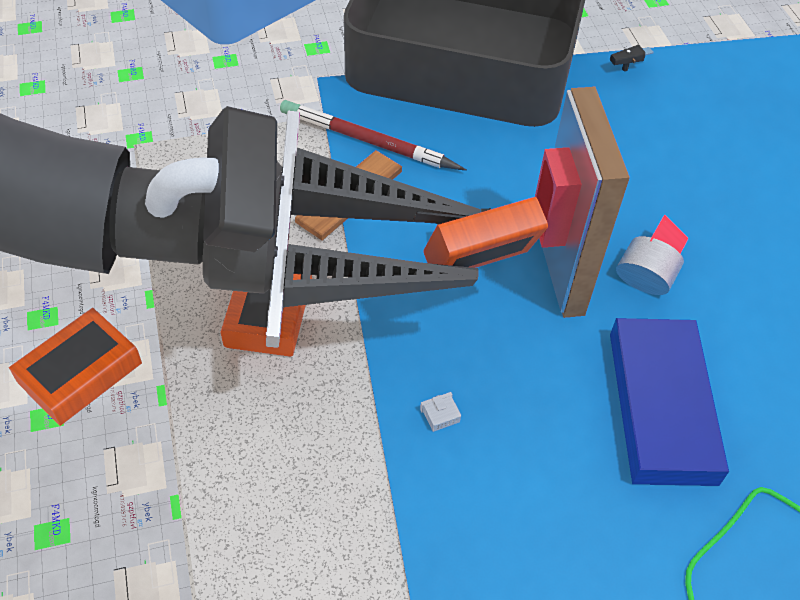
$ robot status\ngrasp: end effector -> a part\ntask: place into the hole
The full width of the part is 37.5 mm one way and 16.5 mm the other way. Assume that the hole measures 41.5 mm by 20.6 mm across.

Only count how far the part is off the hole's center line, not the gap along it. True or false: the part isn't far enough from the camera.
True

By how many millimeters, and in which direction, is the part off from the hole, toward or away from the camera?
16.1 mm toward the camera

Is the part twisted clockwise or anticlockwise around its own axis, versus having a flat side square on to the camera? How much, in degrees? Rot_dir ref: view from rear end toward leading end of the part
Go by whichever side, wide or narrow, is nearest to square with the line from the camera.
Anticlockwise, 15°

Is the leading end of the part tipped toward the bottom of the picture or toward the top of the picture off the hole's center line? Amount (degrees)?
Up, 11°

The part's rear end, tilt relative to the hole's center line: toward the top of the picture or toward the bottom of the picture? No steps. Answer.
Down

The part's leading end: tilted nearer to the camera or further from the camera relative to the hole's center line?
Further

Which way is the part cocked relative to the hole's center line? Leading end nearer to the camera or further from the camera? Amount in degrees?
Further, 10°

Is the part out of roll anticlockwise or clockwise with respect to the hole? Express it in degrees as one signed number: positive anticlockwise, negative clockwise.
-21

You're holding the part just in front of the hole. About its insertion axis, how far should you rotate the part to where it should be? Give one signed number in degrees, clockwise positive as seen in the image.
-21°

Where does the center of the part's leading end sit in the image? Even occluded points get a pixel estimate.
(530, 225)

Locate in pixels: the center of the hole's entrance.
(543, 199)

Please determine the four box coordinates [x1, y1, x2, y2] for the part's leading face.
[514, 195, 548, 253]

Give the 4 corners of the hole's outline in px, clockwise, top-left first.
(545, 155), (554, 186), (541, 241), (533, 211)

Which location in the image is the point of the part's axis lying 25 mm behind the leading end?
(484, 239)

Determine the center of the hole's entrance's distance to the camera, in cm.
49.1 cm

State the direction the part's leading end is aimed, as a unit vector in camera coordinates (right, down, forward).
[0.93, -0.29, 0.25]

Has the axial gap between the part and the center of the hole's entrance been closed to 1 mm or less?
No

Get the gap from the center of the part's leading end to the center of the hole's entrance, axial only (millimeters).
11.5 mm

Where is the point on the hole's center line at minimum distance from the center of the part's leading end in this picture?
(521, 201)

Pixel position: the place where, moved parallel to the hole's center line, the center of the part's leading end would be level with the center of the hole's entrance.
(553, 223)

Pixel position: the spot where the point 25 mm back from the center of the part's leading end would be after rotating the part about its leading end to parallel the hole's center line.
(480, 229)

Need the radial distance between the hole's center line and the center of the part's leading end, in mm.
20.2 mm
